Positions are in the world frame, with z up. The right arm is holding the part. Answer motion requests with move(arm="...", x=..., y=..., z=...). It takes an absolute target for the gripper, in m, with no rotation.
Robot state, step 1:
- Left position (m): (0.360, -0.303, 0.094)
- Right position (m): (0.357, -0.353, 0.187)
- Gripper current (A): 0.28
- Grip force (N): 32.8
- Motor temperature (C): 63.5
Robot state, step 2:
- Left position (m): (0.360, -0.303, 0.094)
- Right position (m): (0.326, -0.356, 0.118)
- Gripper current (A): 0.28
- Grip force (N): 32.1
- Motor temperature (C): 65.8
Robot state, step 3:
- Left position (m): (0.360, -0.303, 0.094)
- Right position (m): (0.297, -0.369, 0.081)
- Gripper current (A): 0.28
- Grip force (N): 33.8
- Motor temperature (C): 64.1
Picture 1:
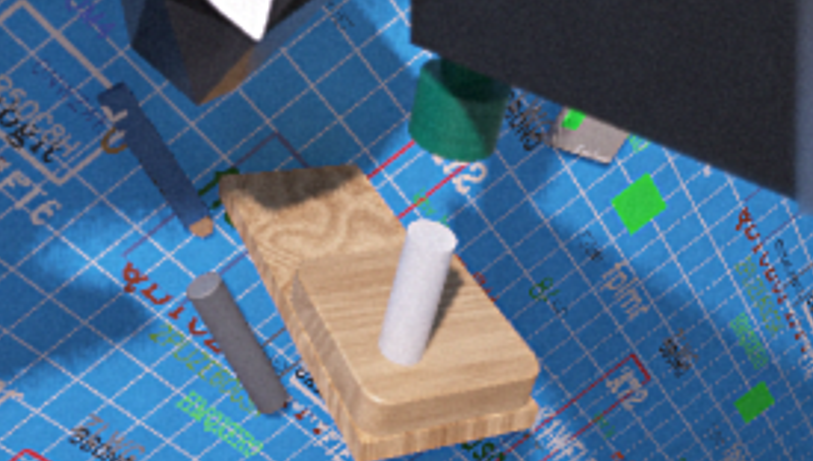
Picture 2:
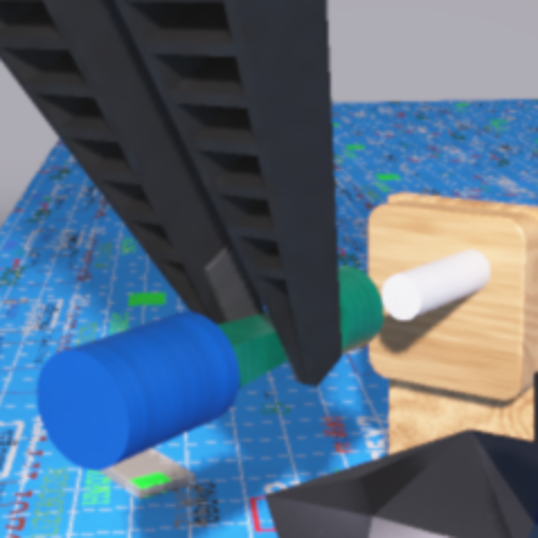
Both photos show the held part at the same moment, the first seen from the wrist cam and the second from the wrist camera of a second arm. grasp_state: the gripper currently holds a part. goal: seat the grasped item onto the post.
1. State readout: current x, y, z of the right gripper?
(0.297, -0.369, 0.081)
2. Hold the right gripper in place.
move(arm="right", x=0.297, y=-0.369, z=0.081)
